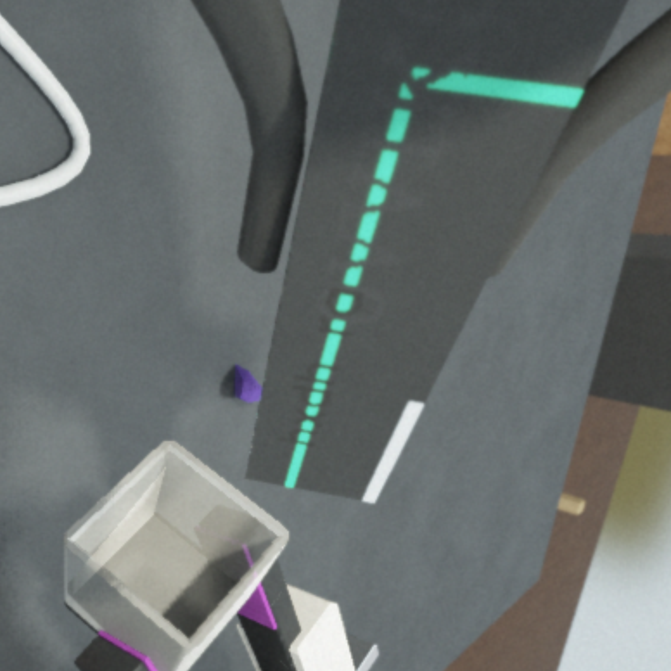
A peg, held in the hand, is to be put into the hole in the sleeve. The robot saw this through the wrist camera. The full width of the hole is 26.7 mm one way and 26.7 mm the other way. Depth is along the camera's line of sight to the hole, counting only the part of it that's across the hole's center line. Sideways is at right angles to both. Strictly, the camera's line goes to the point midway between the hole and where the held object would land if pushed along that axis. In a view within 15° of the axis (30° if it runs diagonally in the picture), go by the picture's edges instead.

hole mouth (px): (179, 536)
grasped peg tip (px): (315, 441)
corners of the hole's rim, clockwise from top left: (74, 539), (170, 448), (279, 534), (190, 637)
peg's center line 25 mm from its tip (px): (347, 340)
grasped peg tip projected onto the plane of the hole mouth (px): (303, 460)
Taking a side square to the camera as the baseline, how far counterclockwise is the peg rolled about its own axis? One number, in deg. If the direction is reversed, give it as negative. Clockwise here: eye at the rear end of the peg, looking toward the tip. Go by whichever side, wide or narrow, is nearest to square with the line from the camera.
+8
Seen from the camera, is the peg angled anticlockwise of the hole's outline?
Yes
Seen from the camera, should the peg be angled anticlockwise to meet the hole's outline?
No
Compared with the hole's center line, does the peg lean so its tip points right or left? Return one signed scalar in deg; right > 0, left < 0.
+8
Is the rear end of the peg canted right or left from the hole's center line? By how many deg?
8° left
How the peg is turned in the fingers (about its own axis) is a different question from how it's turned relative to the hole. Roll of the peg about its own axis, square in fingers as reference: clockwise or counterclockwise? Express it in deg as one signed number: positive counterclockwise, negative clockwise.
-11
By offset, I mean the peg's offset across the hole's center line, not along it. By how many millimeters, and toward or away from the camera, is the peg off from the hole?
27.5 mm away from the camera.
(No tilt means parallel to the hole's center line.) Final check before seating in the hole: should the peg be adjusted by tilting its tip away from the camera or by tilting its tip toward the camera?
It should be adjusted by tilting its tip 2° away from the camera.
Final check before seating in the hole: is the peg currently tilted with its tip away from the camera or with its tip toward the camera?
It is tilted with its tip 2° toward the camera.
